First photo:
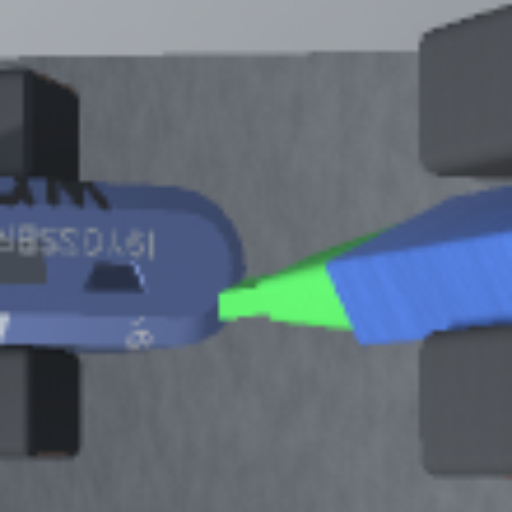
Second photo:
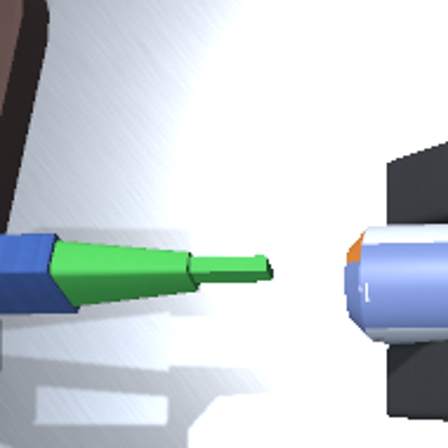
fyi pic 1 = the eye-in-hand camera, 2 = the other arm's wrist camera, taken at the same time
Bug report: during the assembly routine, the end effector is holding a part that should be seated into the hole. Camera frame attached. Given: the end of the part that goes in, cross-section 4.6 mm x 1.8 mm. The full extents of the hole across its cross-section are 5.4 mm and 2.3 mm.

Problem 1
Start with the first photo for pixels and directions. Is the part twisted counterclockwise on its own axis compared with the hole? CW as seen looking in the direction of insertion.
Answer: Yes

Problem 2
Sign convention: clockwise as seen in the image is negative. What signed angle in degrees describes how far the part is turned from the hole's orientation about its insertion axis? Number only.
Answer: 27

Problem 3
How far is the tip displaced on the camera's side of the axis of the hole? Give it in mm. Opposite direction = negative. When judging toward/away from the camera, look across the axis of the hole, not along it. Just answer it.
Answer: -3.5

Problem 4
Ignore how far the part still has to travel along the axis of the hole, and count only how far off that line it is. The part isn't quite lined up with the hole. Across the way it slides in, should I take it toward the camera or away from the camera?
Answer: toward

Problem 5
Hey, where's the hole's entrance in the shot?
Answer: (115,276)

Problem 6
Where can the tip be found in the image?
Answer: (237,296)

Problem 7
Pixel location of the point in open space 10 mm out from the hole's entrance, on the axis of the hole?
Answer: (163,268)

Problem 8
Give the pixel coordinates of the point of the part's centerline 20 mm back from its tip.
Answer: (354,278)

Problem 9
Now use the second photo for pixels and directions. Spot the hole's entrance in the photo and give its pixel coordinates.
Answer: (376,284)

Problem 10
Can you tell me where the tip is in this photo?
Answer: (270,270)

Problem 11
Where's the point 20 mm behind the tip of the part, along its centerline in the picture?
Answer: (124,273)

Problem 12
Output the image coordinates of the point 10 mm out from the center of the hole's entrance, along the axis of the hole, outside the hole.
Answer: (298,285)

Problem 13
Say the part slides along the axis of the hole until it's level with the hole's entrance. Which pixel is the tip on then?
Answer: (382,268)

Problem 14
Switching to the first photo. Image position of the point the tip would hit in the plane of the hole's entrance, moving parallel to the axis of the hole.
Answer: (162,307)
